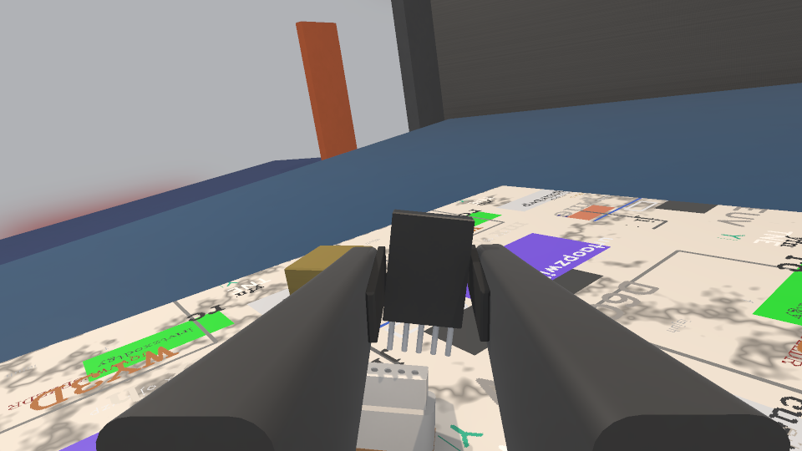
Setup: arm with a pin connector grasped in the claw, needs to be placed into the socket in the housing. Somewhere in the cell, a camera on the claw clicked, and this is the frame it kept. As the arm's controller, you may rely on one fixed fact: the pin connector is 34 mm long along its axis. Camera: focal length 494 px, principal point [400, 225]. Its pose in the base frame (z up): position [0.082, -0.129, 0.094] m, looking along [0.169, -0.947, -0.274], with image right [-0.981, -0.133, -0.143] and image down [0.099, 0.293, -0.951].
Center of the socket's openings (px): [388, 370]
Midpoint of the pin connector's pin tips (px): [418, 352]
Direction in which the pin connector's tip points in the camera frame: [-0.09, 0.98, 0.18]
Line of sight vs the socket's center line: 56.5°
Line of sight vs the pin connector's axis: 65.3°
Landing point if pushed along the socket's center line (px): [418, 383]
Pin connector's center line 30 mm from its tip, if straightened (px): [419, 233]
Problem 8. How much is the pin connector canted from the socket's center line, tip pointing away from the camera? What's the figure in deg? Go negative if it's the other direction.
-6.5
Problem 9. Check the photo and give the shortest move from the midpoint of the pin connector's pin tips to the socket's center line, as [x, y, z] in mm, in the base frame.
[8.1, -4.5, 1.1]
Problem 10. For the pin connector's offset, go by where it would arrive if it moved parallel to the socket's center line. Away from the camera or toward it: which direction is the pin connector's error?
Toward the camera.
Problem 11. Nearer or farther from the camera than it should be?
nearer
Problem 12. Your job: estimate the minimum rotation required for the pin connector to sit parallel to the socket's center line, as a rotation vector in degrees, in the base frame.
[-7, 5, -1]
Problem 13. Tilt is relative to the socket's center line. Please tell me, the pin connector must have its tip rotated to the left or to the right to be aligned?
To the right.
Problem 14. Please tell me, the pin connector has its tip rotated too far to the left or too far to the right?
Too far to the left.
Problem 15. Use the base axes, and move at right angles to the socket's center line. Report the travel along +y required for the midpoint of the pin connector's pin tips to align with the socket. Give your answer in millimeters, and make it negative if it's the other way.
-4.5
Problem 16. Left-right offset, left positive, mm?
-7.5 mm
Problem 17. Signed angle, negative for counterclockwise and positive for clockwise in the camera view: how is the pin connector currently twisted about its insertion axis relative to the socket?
-5.3°
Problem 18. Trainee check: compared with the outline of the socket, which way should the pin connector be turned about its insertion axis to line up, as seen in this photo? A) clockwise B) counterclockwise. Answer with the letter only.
A
